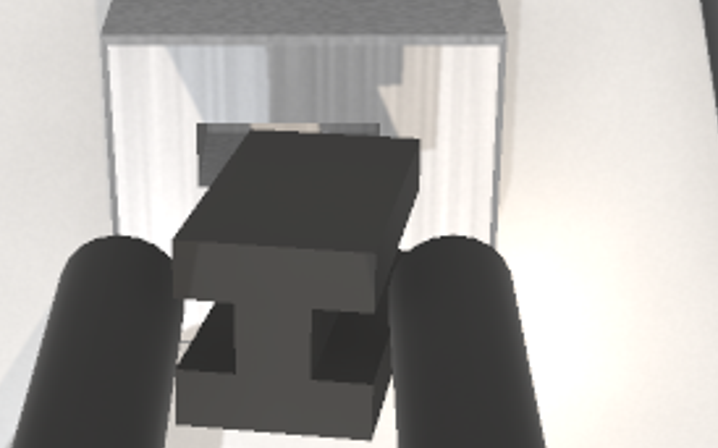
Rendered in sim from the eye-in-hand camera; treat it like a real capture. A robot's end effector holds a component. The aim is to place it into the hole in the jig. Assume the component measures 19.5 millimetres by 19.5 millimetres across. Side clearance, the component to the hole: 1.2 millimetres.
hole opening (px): [288, 206]
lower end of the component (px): [334, 214]
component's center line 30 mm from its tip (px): [286, 314]
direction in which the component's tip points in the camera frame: [0.16, -0.36, 0.92]
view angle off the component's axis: 21.4°
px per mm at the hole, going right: 8.2
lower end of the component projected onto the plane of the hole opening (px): [334, 173]
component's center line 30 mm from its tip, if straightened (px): [335, 346]

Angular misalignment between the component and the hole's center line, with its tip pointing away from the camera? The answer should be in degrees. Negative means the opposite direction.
6.4

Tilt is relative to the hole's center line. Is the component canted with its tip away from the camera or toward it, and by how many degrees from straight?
Tip away from the camera, 6.4°

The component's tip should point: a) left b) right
a

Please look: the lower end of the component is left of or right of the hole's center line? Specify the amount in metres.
right, 0.0054 m

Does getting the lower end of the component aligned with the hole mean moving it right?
no

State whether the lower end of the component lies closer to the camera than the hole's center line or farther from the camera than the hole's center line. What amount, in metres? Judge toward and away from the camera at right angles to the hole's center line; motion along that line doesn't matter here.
closer, 0.0046 m
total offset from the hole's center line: 0.0071 m
